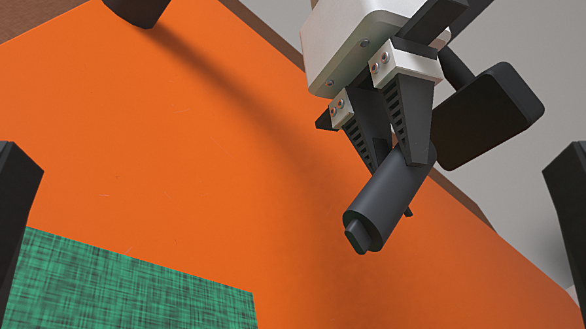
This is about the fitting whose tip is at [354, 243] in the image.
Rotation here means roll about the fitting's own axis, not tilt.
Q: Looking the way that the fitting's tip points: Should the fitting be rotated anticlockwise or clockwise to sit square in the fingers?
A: Clockwise
